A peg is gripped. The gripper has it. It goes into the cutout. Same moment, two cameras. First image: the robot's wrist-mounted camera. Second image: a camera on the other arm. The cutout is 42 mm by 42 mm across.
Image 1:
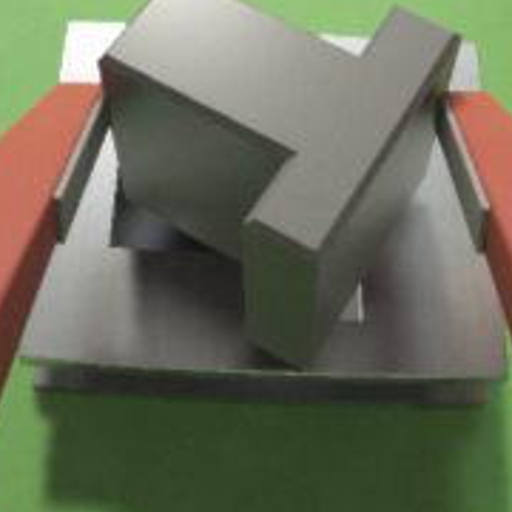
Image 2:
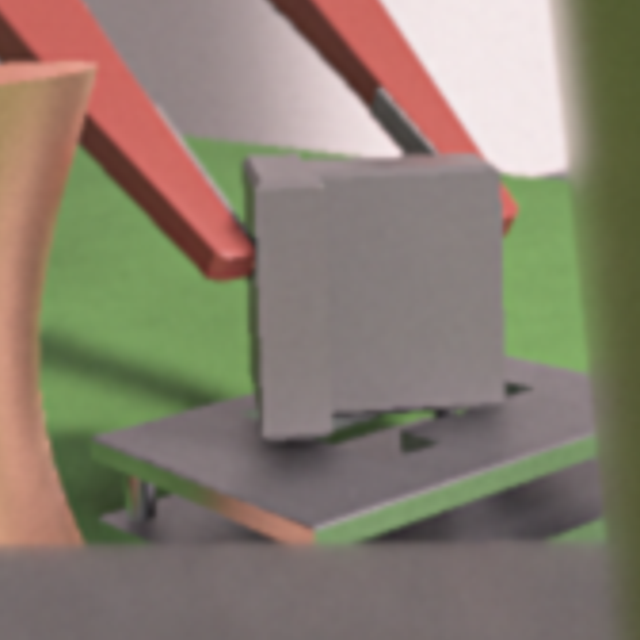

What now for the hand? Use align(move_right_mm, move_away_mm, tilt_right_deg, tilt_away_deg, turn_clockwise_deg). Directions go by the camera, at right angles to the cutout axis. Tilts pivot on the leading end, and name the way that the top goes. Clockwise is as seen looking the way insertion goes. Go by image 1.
align(-4.1, 3.0, 3, -1, -30)
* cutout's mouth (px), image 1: (237, 200)
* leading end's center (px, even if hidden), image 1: (260, 214)
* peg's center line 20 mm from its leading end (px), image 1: (260, 152)
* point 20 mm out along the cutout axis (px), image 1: (241, 140)
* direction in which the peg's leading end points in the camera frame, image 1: [-0.02, 0.58, 0.82]
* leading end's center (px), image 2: (376, 401)
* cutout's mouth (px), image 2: (406, 406)
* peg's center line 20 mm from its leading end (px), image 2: (373, 287)
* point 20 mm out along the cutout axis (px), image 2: (397, 292)
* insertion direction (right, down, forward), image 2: [0.08, 0.99, 0.14]
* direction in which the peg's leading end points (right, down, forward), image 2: [0.02, 0.99, 0.13]
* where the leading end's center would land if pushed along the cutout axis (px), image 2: (377, 408)
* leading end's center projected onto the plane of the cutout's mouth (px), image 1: (259, 218)

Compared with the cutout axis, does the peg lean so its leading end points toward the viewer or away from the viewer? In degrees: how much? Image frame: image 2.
1° toward

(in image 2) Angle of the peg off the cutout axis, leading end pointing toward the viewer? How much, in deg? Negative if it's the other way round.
+1

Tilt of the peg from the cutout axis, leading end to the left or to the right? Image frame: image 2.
left
